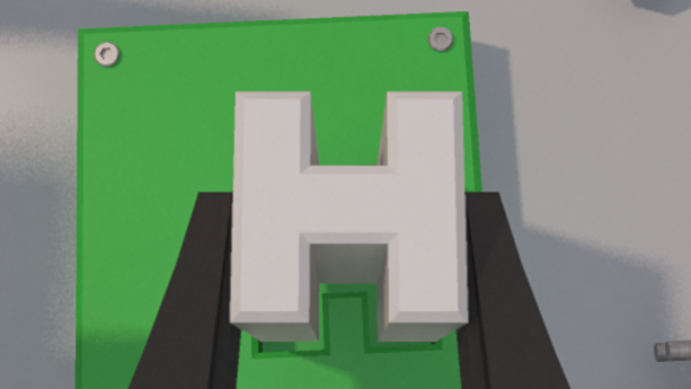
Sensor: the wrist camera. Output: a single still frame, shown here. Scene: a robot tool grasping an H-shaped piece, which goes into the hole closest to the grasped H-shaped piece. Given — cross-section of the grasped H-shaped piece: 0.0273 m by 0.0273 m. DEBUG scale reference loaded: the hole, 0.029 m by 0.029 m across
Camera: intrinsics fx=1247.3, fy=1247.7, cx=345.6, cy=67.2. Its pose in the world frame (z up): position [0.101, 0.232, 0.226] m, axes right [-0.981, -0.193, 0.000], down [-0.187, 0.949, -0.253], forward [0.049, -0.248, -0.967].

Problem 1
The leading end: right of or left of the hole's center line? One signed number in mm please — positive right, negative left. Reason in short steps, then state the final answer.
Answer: Leading end at (348, 255), hole at (342, 258)
Gap along the axis ≈ 5.5 mm
Pushed straight in, it lands at (348, 259)
Its miss has a component of 5.2 px right
Scale that way ≈ 6.06 px/mm
Offset = 5.2 / 6.06 = 0.9 mm
Answer: 0.9

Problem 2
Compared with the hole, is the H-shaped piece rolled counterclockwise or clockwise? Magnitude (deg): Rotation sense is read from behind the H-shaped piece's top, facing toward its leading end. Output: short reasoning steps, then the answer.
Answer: Across its leading end, its midline runs from (270, 255) to (425, 255)
Matched to the hole, that would run from (270, 259) to (425, 251)
So it's rolled about 3° clockwise
Answer: 3° clockwise

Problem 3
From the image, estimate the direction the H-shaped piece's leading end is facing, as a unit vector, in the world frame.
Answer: [0.00, 0.00, -1.00]

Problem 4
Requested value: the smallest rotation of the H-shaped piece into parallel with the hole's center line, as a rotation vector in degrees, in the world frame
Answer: [0, 0, 0]

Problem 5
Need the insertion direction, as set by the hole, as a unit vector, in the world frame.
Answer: [0.00, 0.00, -1.00]

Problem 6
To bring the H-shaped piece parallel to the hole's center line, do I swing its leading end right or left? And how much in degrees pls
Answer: 0°
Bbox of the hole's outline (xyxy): [253, 169, 435, 350]
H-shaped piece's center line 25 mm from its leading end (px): (348, 236)
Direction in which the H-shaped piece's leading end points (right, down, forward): [0.00, 0.25, 0.97]
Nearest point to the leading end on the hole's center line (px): (342, 254)
